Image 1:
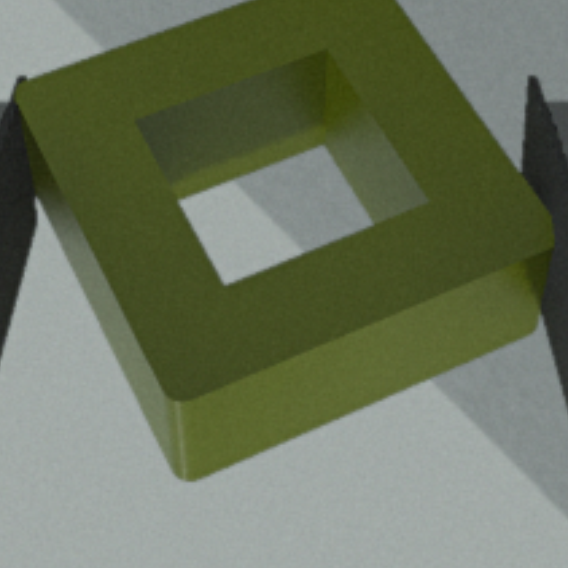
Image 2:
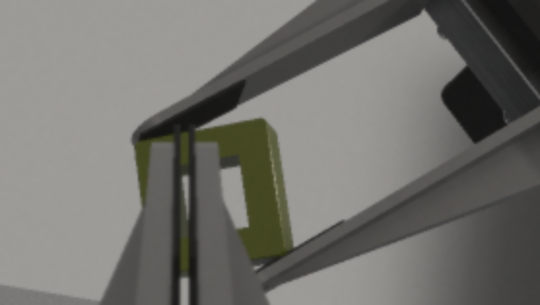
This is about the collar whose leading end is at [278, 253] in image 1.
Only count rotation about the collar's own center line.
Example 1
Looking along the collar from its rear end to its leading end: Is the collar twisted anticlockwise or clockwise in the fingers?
anticlockwise
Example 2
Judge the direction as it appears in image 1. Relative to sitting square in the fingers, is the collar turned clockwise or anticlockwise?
anticlockwise
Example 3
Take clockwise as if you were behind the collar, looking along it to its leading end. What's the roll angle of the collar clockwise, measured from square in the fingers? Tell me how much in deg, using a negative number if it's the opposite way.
-26
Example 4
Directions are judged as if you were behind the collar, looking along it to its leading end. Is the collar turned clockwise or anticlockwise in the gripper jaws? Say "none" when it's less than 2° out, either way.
anticlockwise
